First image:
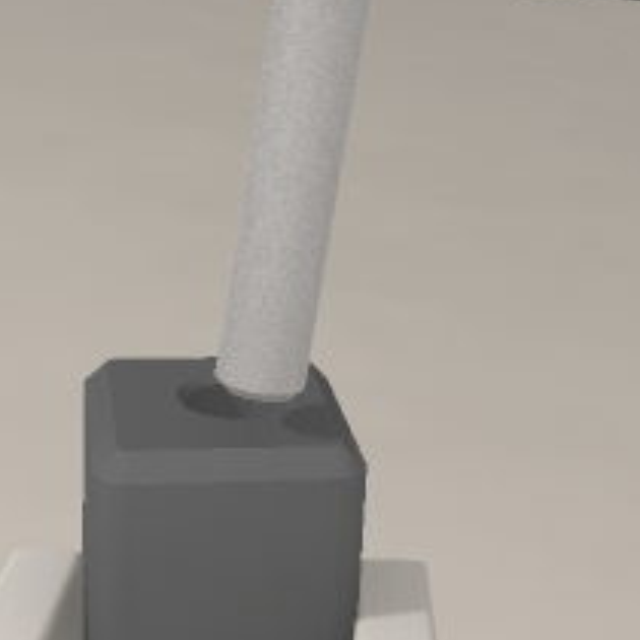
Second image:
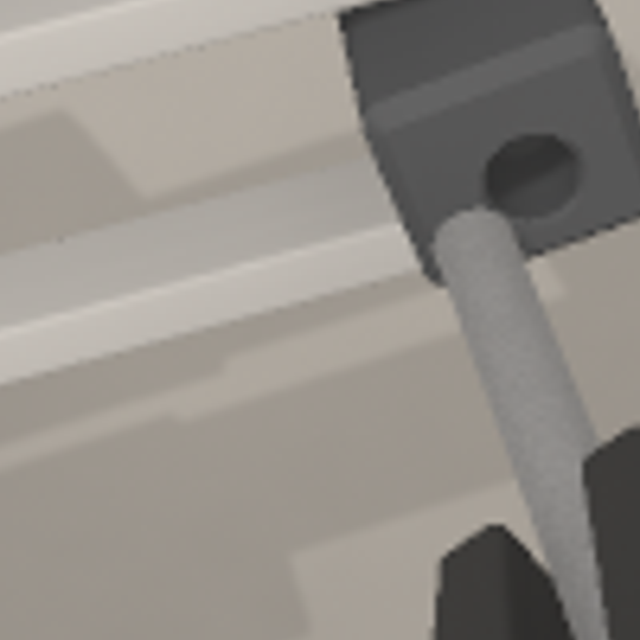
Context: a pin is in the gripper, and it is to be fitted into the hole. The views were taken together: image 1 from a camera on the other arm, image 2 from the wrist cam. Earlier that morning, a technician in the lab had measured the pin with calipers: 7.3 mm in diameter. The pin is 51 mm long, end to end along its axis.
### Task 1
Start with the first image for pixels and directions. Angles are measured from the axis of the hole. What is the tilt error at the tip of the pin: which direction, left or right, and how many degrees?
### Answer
Left, 6.9°
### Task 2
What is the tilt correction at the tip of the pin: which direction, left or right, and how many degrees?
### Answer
Right, 6.9°
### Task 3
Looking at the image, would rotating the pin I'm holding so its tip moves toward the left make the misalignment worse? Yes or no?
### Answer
Yes
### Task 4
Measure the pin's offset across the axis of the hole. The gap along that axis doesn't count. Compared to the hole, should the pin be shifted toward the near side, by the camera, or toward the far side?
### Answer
Toward the far side, 7 mm.
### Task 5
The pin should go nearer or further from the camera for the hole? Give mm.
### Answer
Further, 7 mm.
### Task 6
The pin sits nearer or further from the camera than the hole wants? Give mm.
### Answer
Nearer, 7 mm.
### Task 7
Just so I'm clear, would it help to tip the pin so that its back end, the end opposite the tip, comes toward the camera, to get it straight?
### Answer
Yes
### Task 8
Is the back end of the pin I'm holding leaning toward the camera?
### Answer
No.
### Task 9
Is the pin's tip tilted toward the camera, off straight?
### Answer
Yes.
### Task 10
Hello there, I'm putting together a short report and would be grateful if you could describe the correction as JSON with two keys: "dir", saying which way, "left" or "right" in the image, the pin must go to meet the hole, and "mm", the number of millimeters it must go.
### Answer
{"dir": "left", "mm": 2}
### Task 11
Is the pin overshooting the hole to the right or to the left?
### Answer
right
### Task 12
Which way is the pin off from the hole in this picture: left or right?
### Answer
right
